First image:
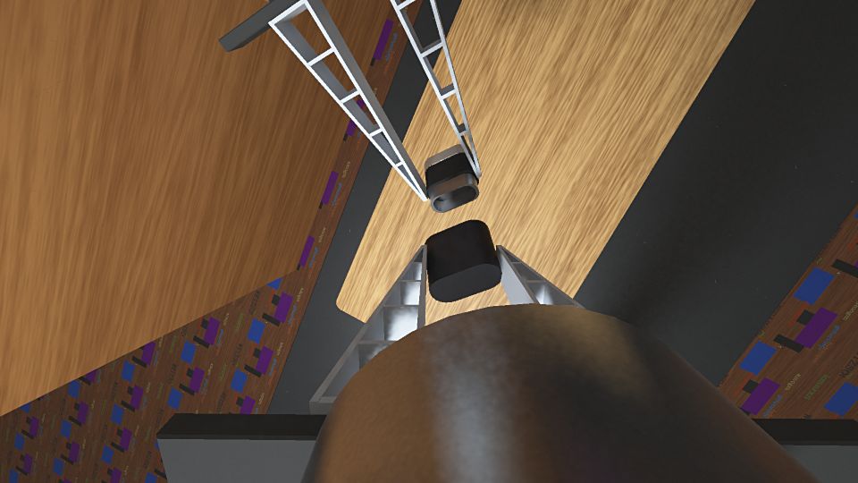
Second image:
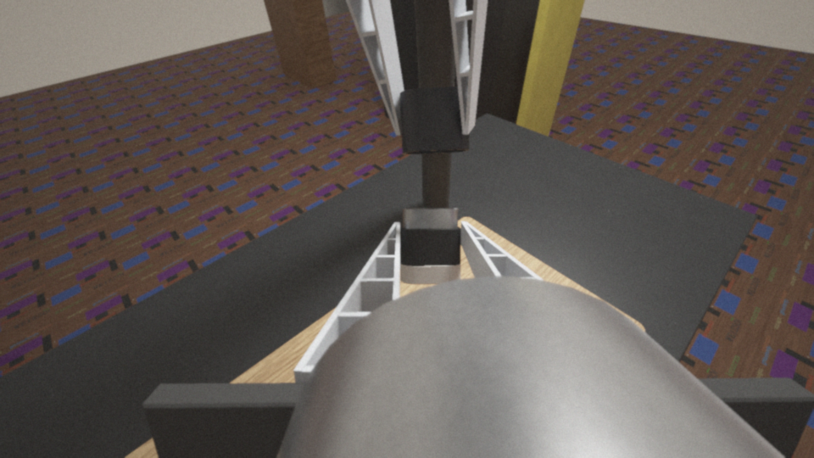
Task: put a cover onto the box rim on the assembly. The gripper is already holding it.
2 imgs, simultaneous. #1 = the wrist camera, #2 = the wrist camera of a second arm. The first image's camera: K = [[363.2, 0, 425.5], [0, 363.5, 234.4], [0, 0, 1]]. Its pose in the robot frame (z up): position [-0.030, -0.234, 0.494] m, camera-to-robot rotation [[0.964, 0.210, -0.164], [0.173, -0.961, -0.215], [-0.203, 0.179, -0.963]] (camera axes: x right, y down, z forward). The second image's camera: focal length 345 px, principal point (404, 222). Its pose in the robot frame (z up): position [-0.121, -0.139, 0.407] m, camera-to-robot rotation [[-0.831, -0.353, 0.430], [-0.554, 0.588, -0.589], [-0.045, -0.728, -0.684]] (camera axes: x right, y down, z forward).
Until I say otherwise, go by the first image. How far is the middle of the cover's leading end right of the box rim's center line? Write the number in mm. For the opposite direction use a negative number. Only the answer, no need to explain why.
-2.5

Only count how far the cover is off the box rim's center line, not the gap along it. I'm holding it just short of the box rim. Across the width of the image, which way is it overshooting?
To the left.

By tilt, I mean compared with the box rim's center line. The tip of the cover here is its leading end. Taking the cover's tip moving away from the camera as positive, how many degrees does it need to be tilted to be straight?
-2°

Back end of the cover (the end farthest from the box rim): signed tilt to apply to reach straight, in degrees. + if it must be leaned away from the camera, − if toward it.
2°

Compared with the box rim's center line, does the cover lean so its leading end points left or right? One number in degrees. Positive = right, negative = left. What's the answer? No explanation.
-2

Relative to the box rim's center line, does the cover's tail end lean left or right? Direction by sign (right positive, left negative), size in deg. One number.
2

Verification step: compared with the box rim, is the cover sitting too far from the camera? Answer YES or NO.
YES

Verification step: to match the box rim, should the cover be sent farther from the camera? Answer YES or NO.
NO

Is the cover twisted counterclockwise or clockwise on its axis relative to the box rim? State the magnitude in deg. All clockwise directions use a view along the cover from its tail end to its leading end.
clockwise, 1°

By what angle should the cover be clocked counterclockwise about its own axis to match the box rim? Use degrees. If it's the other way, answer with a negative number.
1

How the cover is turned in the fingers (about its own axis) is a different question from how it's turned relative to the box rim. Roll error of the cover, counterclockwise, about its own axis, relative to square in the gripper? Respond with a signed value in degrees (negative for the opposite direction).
26

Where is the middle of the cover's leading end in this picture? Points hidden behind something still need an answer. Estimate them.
(456, 239)

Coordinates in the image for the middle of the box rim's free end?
(454, 199)

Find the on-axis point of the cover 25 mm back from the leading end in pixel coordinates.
(464, 276)

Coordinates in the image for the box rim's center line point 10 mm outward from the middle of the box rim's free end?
(456, 210)

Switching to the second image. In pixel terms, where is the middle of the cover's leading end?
(435, 152)

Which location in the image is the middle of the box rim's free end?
(430, 208)

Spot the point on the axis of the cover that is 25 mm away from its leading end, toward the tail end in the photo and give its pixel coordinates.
(433, 101)

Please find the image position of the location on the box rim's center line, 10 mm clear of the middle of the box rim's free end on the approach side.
(430, 189)

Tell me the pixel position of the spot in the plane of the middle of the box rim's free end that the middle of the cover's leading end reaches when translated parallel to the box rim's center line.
(435, 208)

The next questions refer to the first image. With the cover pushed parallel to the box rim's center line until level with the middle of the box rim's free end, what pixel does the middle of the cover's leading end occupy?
(450, 201)
